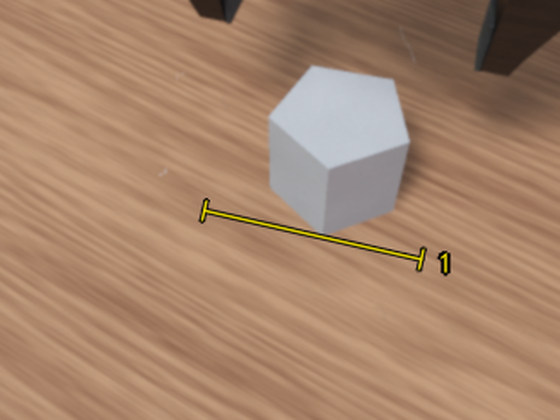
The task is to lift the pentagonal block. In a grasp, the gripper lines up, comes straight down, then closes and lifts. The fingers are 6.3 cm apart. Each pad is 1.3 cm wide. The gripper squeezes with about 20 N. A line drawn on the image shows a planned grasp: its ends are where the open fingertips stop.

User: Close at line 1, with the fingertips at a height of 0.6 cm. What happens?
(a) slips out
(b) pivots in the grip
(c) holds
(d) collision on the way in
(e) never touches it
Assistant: a
